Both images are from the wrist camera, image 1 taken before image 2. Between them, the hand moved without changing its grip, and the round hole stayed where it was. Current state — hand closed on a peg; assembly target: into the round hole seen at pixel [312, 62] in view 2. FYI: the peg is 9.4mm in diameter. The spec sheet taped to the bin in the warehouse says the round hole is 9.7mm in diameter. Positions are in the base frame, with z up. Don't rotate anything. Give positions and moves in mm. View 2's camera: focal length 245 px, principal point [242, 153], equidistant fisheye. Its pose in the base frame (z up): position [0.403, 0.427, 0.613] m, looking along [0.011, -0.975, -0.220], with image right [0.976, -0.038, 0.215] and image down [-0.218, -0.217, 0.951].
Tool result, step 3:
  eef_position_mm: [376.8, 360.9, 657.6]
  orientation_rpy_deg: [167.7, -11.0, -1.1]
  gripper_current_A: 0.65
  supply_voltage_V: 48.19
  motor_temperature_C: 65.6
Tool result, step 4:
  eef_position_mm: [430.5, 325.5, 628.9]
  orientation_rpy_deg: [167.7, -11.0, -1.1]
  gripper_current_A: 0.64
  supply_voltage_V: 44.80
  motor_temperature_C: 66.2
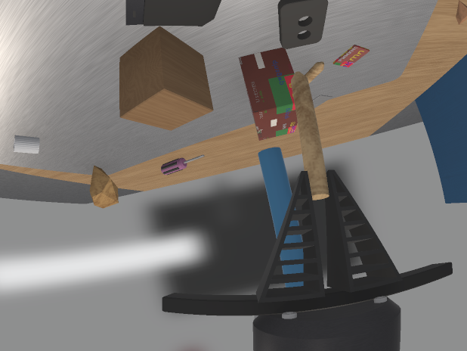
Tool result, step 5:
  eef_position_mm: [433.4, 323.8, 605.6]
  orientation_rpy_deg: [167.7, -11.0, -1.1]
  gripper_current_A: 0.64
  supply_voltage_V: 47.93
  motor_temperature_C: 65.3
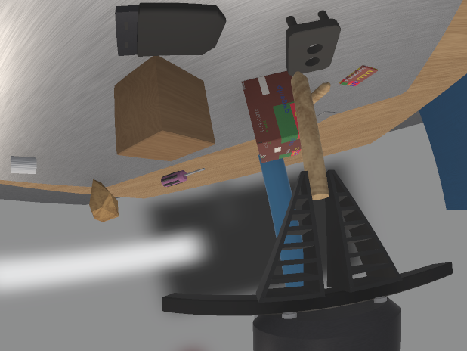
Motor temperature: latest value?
65.3 C
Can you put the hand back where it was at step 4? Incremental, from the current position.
[-2.9, 1.7, 23.3]
